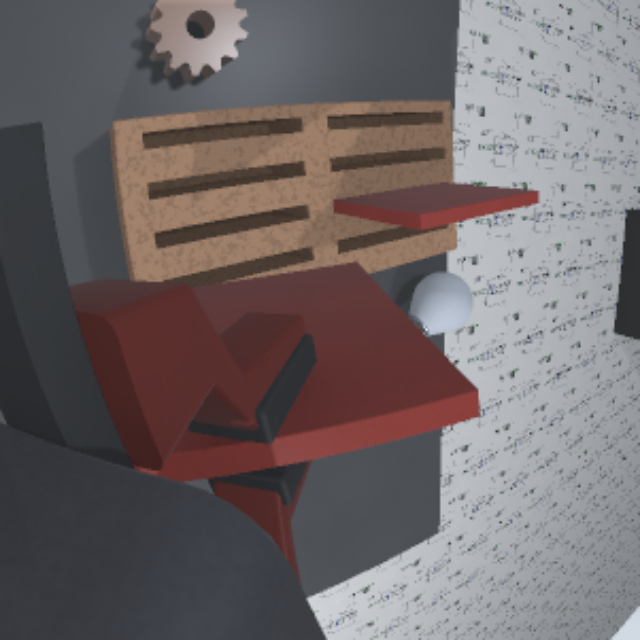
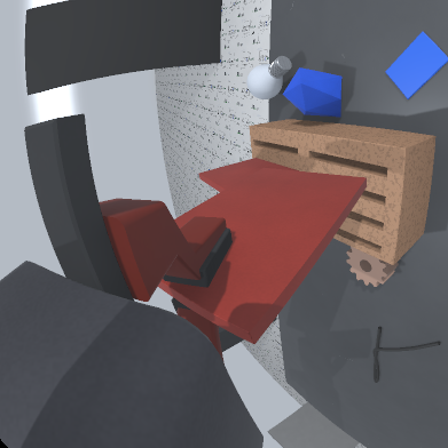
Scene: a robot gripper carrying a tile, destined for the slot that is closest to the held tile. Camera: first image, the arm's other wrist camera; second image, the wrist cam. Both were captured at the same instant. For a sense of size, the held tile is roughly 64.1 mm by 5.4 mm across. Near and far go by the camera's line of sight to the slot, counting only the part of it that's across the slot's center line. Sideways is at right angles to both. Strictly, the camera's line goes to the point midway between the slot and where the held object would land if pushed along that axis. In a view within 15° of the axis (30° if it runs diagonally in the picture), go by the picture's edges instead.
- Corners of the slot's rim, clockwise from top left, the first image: (162, 280), (313, 245), (314, 259), (165, 296)
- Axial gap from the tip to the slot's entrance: 29.4 mm
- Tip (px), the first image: (266, 283)
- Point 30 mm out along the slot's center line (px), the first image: (269, 287)
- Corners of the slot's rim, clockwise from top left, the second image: (308, 150), (387, 167), (387, 177), (308, 158)
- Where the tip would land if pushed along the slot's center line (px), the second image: (344, 164)
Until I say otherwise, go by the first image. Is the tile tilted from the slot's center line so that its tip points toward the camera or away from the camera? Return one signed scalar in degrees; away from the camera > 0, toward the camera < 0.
+16.4
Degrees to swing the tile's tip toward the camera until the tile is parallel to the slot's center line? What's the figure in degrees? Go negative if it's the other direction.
+16.4
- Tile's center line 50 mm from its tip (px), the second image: (257, 219)
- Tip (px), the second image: (310, 176)
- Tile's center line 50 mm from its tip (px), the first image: (270, 337)
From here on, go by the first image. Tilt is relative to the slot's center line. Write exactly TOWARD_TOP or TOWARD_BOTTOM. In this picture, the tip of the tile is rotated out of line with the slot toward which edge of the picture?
TOWARD_TOP
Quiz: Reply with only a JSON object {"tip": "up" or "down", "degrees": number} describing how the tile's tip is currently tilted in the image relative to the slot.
{"tip": "up", "degrees": 12.5}
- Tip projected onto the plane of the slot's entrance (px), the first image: (240, 266)
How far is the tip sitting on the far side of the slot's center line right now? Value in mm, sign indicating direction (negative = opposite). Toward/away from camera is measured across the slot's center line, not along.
-1.3
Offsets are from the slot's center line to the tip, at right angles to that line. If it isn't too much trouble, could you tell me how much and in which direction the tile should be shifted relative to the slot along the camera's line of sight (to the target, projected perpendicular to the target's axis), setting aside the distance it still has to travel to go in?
1.3 mm away from the camera
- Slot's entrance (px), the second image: (343, 162)
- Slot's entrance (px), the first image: (242, 269)
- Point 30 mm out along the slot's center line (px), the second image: (309, 174)
